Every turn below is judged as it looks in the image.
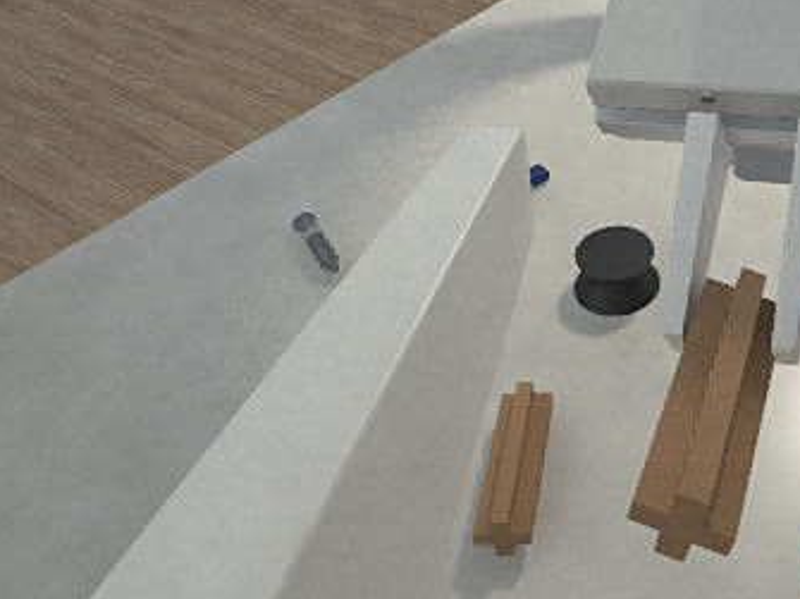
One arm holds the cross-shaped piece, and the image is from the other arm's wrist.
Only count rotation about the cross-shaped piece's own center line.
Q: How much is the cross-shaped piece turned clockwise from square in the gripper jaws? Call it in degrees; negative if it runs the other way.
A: 19
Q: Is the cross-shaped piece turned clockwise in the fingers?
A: Yes
